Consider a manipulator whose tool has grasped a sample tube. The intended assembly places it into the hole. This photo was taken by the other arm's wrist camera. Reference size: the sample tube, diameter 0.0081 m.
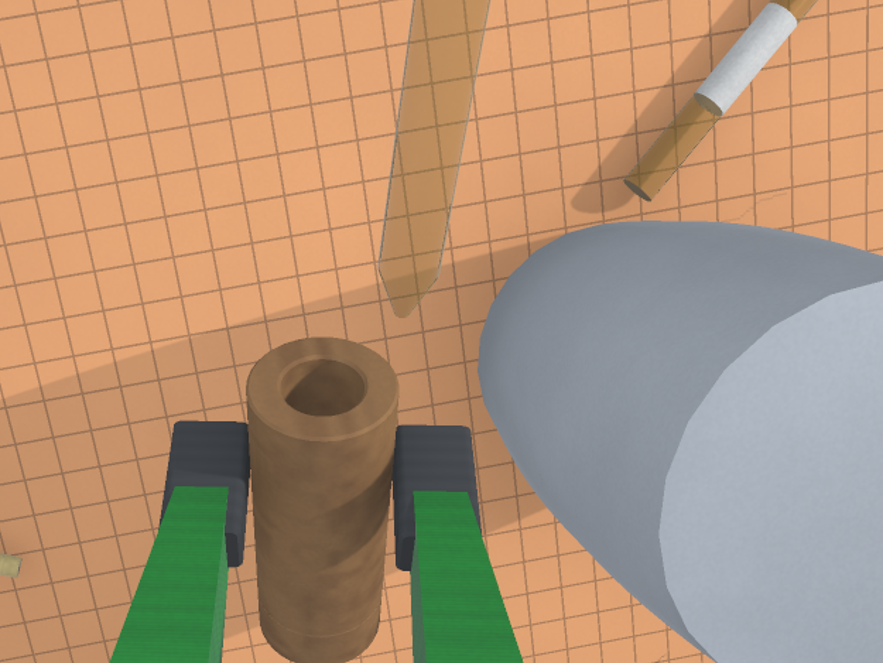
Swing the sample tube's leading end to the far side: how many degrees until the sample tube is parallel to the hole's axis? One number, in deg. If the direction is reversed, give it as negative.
0

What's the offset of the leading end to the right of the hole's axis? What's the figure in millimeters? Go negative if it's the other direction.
10

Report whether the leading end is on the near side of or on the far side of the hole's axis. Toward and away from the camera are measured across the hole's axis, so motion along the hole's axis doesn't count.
Far side

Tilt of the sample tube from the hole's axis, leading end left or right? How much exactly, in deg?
Left, 4°

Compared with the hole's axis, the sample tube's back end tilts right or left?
Right
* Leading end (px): (401, 313)
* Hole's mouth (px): (322, 384)
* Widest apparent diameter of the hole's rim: 84 px
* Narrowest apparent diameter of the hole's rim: 57 px
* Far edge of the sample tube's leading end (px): (401, 308)
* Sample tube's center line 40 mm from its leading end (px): (448, 18)
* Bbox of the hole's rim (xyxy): [280, 356, 364, 413]
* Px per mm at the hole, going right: 7.4
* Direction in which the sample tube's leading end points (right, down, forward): [-0.06, 0.67, 0.74]
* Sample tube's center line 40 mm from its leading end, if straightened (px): (425, 18)
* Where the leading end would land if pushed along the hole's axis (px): (398, 347)
